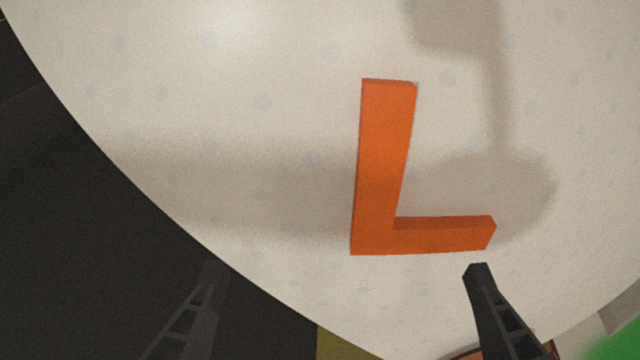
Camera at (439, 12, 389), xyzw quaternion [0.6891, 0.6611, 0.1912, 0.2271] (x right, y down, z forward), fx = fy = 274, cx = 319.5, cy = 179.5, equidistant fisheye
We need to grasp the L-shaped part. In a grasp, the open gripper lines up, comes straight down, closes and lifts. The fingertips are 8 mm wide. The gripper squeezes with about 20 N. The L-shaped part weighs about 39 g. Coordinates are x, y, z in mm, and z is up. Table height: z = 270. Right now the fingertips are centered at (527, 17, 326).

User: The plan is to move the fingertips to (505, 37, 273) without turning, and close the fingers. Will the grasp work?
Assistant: Yes

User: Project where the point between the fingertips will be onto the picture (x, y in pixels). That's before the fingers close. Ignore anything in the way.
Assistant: (386, 157)

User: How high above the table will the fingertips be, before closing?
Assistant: 3 mm
